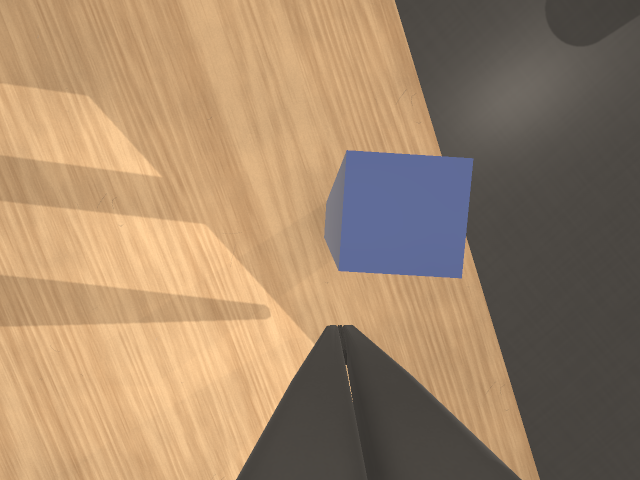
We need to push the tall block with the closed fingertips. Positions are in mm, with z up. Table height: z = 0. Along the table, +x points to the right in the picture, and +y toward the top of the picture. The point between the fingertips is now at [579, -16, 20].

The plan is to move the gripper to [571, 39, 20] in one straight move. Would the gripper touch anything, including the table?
Yes.

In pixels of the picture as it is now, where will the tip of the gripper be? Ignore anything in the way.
[325, 224]

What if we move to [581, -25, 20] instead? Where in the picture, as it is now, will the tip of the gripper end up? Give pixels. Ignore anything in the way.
[343, 348]

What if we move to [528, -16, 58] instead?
[208, 377]

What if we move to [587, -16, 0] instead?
[351, 317]
